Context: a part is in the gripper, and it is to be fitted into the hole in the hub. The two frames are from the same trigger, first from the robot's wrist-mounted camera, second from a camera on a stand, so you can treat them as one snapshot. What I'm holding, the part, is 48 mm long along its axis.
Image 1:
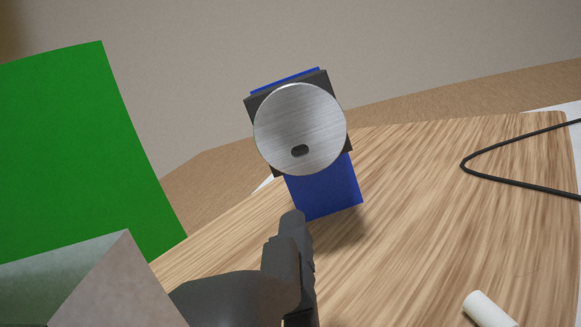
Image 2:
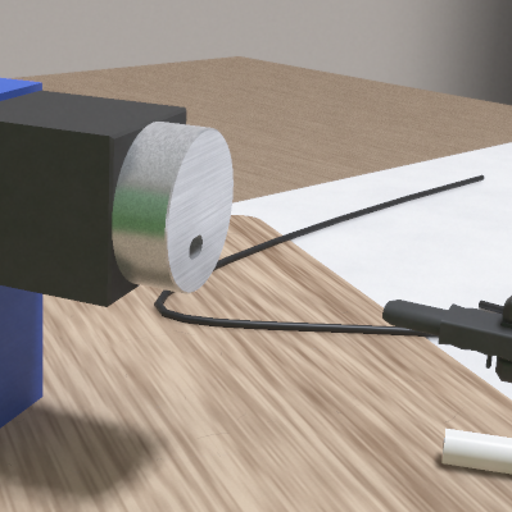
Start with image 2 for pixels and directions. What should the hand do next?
Swing the part's back end 2.0° up in the image and 2.5° away from the camera, pivoting on its leading end. Turn it 3.9° clockwise, as seen from its back end. Shift the part 8.8 mm up in the image and 5.2 mm away from the camera. Then slide it straight in.
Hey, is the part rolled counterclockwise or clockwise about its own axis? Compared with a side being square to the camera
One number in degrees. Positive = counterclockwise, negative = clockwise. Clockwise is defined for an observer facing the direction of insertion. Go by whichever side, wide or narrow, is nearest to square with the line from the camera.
+25.6
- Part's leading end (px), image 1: (292, 215)
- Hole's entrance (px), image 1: (300, 151)
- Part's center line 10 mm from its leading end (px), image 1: (291, 228)
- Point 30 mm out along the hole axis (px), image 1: (302, 166)
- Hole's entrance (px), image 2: (195, 247)
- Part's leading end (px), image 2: (386, 310)
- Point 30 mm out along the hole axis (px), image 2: (282, 262)
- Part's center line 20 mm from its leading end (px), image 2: (452, 325)
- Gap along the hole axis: 66.0 mm
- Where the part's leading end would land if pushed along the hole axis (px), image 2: (185, 272)
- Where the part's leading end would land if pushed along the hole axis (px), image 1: (291, 165)
